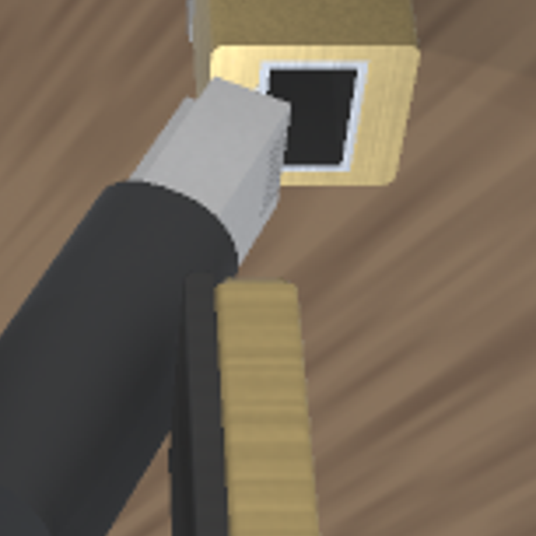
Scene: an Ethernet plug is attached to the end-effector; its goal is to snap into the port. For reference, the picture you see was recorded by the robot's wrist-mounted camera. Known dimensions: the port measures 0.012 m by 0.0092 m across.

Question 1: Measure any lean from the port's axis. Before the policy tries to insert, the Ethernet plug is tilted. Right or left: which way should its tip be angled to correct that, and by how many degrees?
Left, 27.0 degrees
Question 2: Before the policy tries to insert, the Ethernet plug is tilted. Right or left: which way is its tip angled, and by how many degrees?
Right, 27.0 degrees
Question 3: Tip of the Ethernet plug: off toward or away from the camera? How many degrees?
Away, 7.8°
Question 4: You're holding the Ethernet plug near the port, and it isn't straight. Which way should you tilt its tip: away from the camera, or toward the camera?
toward
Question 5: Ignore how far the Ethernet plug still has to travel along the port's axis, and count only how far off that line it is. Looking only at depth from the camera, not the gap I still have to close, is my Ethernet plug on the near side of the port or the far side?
It's on the near side.
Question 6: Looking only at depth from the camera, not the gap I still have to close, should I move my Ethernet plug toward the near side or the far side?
Toward the far side.
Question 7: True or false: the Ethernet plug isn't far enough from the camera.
True
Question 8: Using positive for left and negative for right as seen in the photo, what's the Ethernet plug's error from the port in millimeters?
+4.9 mm
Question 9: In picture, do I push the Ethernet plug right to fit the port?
Yes
